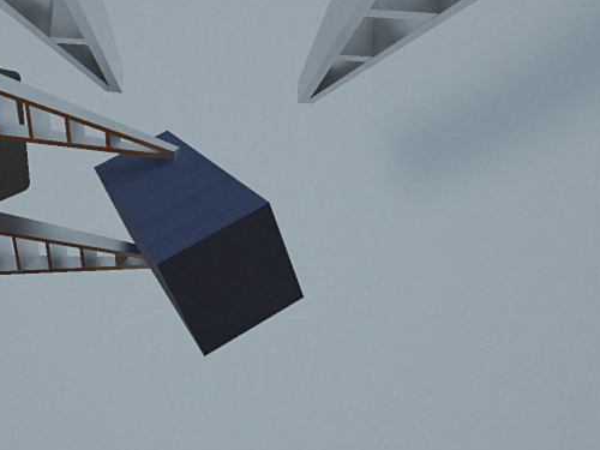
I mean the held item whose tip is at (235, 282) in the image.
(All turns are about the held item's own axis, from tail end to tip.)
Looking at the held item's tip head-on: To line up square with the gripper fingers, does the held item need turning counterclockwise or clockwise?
clockwise
